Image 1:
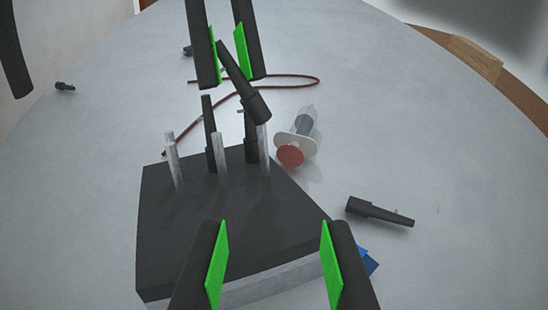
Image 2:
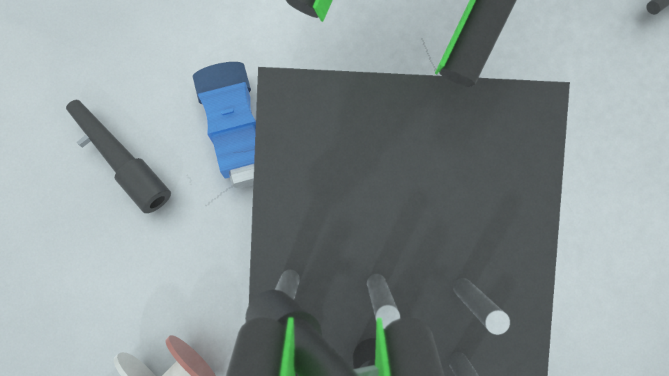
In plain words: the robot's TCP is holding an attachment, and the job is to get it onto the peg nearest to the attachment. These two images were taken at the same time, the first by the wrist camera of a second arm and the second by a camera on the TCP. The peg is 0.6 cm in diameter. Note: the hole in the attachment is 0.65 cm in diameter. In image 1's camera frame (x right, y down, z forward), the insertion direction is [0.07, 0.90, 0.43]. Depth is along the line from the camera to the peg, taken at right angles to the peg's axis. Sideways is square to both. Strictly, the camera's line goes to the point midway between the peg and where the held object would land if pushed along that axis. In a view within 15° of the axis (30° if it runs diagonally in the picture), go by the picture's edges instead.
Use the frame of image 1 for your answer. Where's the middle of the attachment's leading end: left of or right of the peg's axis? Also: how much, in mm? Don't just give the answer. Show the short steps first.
Leading end at (263, 119), peg at (261, 124)
Gap along the axis ≈ 2.6 mm
Pushed straight on, it lands at (263, 123)
Its miss has a component of 2.5 px right
Scale that way ≈ 1.69 px/mm
Offset = 2.5 / 1.69 = 1.5 mm
Final answer: Right, 1.5 mm
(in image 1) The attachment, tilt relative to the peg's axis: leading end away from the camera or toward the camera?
Away
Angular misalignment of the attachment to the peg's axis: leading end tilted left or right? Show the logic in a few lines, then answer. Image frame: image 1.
Leading end at (263, 119)
50 mm back along its center line: (218, 46)
If it were straight, that would be at (255, 33)
The difference has a component of 38.1 px left
At about 1.87 px/mm, that's 38.1 / 1.87 = 20.4 mm
Its back end leans asin(20.4 / 50) = 24° that way, so its leading end points right
Final answer: Right
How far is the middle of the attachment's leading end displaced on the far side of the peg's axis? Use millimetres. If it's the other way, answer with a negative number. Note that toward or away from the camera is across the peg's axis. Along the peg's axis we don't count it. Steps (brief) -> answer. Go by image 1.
Image 1: leading end at (263, 119), peg at (261, 124)
Image 2: leading end at (270, 314), peg at (277, 311)
Let g be the gap along the axis, d the offset away from image 1's camera, and s the offset to the right in image 1
s ≈ 1.5 mm
In image 1 it looks 2.6 mm out along the axis: 0.95 g + 0.32 d = 2.6
In image 2 it looks 1.2 mm out along the axis: 0.31 g + 0.95 d - 0.01 s = 1.2
Solving: g = 2.6 mm, d = 0.4 mm
Final answer: +0.4
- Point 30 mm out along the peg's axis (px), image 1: (256, 73)
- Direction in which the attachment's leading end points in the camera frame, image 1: [0.46, 0.73, 0.51]
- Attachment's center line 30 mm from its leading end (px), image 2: (319, 365)
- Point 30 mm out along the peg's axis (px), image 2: (259, 359)
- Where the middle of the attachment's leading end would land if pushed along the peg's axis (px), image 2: (271, 311)
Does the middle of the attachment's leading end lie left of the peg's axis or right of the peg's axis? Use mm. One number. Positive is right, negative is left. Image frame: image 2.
-1.5
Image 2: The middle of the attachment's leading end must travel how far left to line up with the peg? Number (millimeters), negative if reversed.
-1.5
